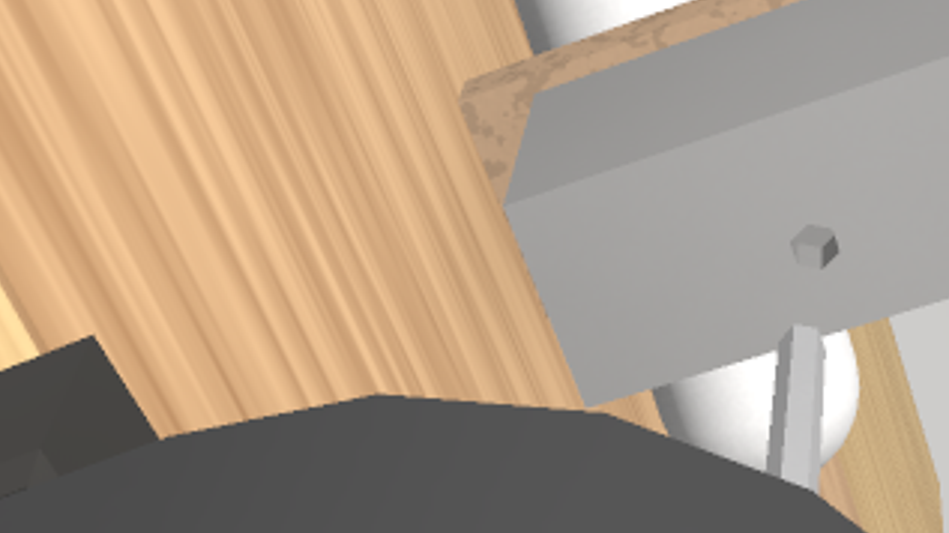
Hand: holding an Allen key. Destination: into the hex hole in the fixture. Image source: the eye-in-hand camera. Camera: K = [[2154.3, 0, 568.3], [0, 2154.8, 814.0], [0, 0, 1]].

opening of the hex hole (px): (814, 247)
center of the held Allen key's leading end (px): (802, 344)
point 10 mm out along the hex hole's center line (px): (815, 294)
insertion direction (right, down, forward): [0.09, -0.62, 0.78]
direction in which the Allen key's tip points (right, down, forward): [0.12, -0.56, 0.82]
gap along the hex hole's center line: 0.0173 m
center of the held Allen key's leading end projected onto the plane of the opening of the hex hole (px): (802, 259)

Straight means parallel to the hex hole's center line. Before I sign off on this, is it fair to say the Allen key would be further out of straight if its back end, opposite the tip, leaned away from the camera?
No

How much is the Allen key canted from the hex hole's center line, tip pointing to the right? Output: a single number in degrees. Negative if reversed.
+1.5

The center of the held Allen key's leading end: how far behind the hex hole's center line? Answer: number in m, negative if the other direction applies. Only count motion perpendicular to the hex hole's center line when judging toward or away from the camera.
+0.0012

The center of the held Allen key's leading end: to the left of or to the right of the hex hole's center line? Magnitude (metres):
left, 0.0011 m
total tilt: 4.5 degrees
